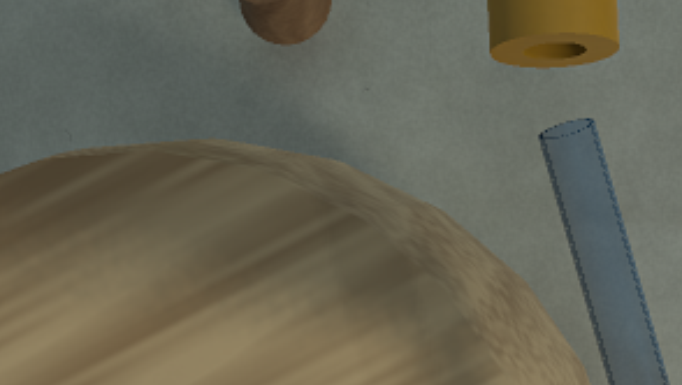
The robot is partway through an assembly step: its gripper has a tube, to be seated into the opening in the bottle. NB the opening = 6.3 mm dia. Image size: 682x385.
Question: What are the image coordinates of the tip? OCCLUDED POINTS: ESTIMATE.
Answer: (566, 129)

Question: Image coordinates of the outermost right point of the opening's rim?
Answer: (586, 49)

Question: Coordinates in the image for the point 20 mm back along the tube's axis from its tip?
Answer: (622, 325)

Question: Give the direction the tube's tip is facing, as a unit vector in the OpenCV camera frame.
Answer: [-0.27, -0.96, 0.00]

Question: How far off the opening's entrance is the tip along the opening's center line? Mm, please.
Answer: 8.1 mm

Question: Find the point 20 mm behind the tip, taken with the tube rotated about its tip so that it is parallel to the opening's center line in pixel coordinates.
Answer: (577, 333)

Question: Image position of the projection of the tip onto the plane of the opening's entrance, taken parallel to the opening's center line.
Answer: (561, 45)

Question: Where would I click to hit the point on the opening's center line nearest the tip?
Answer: (559, 133)

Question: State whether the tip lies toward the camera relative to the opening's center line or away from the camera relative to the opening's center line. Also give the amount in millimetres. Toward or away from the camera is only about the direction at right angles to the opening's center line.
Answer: Toward, 1.8 mm

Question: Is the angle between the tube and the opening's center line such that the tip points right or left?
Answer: Left

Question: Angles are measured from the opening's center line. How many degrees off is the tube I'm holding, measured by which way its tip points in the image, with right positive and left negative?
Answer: -13°
